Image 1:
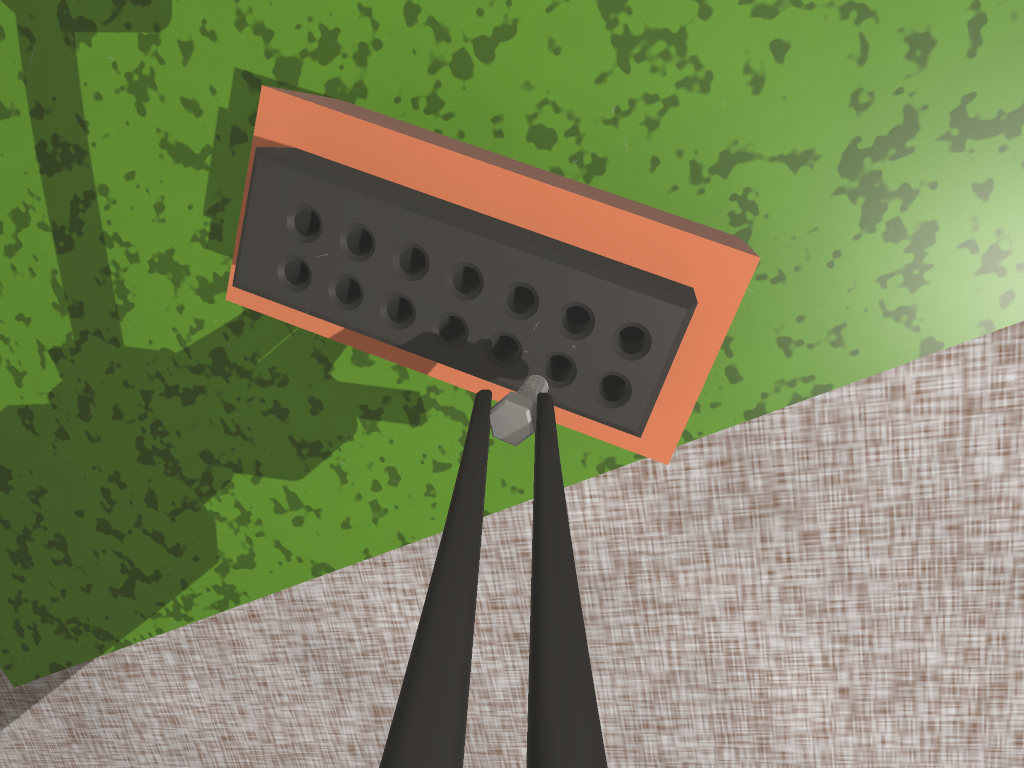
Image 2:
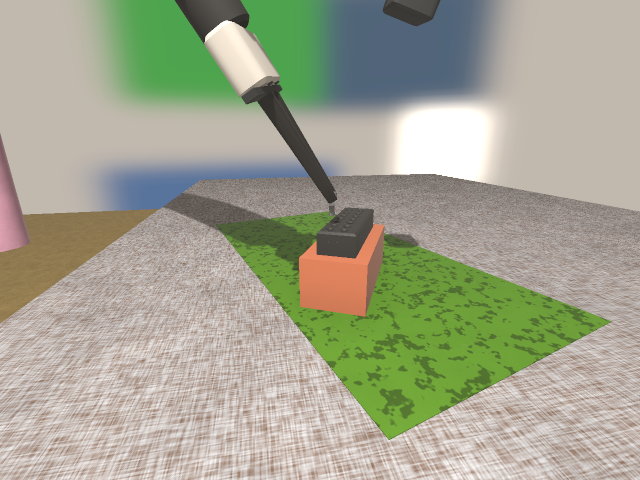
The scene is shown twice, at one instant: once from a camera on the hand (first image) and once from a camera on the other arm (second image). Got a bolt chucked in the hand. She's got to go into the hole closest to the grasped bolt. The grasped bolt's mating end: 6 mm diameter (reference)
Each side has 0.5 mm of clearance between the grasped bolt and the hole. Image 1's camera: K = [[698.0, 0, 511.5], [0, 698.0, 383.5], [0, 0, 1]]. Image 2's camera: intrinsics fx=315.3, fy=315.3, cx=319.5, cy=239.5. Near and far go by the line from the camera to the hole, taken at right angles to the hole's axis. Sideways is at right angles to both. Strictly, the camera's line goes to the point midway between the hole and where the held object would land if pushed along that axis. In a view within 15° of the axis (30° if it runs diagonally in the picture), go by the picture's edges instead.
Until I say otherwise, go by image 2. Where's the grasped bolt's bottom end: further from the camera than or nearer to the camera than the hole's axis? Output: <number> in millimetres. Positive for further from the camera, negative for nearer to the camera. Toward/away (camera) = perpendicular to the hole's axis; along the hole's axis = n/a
+4
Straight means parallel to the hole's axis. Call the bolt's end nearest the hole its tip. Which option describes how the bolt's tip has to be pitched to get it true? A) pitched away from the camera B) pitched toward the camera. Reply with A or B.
A
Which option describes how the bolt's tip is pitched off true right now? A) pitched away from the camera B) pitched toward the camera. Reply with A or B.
B
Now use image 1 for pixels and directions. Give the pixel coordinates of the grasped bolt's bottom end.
(536, 386)
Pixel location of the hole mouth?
(557, 370)
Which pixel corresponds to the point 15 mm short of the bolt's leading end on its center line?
(520, 409)
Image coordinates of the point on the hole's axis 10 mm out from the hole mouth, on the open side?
(552, 382)
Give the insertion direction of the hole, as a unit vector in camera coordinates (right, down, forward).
[0.19, -0.30, 0.93]
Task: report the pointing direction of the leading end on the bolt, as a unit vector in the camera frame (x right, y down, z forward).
[0.28, -0.34, 0.90]
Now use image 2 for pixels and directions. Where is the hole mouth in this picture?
(334, 225)
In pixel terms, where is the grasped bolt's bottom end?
(332, 215)
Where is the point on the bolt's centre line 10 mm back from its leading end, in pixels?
(331, 205)
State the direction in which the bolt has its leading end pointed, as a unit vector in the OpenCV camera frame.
[0.05, 0.98, 0.22]
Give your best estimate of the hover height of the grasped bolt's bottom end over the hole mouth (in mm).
9
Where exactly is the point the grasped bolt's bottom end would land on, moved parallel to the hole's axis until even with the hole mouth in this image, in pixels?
(332, 224)
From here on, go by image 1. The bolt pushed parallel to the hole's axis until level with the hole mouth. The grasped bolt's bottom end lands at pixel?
(542, 375)
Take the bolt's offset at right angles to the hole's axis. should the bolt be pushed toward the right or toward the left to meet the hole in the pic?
toward the right
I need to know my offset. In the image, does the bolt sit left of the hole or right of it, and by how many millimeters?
Left of it, 3 mm
